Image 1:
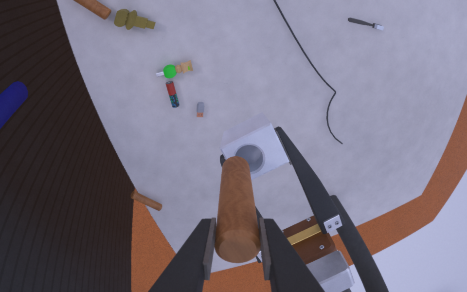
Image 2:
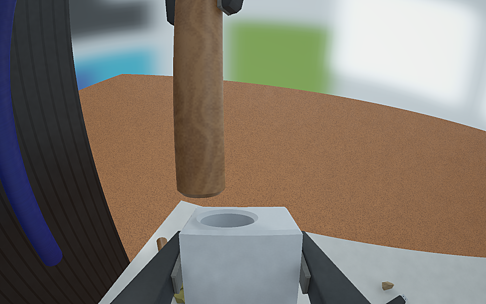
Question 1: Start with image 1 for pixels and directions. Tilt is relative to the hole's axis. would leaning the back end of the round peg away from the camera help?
no
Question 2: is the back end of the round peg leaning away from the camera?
yes
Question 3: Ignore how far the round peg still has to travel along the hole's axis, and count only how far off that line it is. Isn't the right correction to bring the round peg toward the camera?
Yes
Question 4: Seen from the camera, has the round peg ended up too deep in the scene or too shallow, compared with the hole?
Too deep
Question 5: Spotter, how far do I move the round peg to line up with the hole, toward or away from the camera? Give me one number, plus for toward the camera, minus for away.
+2.7 mm
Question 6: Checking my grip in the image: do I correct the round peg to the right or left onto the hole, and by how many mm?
Right, 10.2 mm
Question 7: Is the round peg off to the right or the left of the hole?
It's off to the left.
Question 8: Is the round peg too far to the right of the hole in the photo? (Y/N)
N
